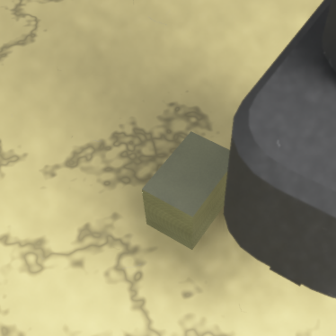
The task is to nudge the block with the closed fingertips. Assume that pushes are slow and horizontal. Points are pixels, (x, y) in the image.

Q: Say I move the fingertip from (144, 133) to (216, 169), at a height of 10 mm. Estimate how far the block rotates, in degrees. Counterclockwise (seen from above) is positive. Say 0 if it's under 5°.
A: -42
